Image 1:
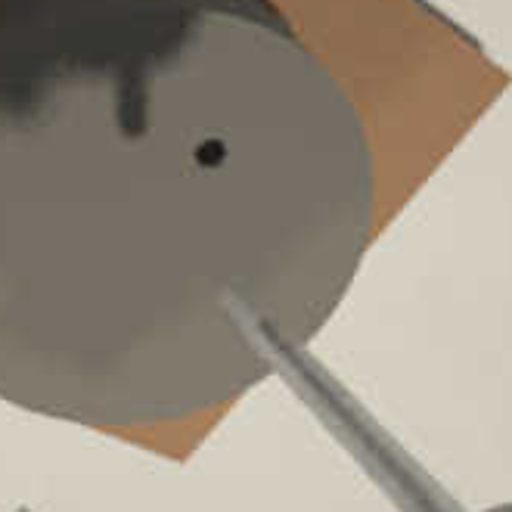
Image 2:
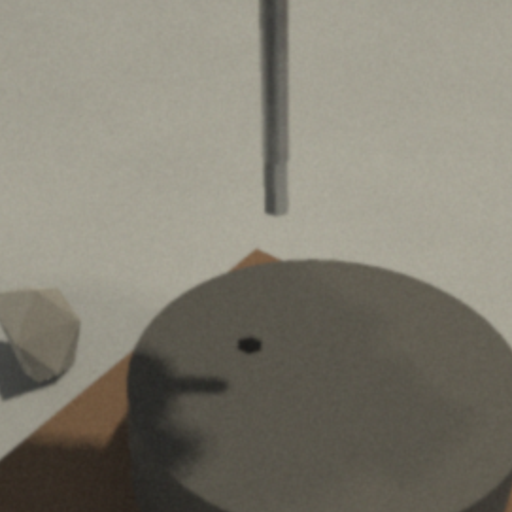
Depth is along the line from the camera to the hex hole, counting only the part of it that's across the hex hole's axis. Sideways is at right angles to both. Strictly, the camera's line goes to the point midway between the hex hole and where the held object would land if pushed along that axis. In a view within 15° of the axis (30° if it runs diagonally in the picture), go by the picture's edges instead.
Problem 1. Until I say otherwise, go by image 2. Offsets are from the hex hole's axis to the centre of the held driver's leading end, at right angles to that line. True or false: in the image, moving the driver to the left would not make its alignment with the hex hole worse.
True

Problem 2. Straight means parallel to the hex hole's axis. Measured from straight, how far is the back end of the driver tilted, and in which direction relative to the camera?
10°, away from the camera

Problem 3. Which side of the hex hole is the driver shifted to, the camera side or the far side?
The camera side, 6.1 mm.

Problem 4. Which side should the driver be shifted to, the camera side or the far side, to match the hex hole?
The far side, 6.1 mm.

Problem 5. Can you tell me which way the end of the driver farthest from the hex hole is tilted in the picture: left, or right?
Left

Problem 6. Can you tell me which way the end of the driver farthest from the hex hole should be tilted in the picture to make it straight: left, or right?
Right
